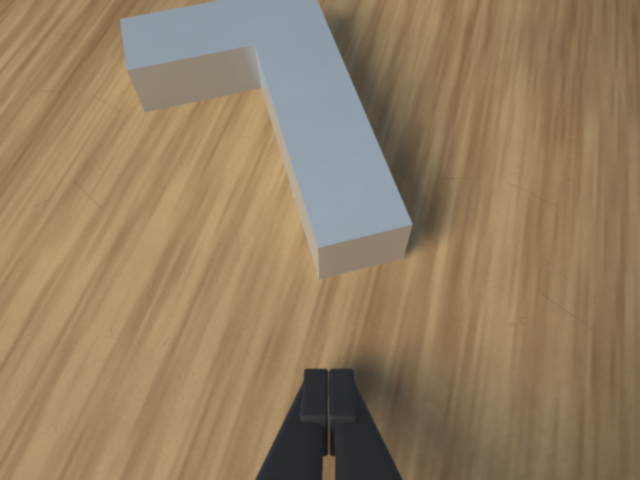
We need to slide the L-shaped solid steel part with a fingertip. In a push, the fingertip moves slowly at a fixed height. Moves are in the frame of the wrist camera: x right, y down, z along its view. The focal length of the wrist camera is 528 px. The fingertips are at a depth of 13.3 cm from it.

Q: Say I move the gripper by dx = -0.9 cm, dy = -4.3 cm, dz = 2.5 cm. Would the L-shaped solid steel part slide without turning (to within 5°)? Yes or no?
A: Yes

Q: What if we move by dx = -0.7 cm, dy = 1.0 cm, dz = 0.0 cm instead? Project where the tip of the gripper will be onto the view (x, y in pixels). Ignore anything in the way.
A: [299, 424]

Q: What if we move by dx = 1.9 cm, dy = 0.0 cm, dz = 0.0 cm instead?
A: [403, 386]
